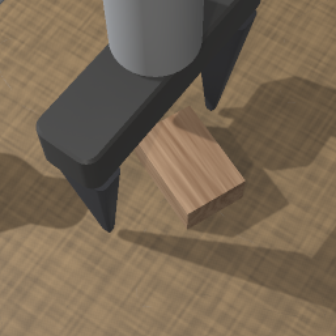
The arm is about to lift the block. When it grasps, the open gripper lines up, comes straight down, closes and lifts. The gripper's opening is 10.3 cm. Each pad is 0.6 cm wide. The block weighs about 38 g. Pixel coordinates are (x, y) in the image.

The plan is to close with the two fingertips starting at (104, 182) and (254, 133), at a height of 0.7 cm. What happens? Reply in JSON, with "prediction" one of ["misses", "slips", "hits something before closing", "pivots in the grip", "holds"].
{"prediction": "holds"}
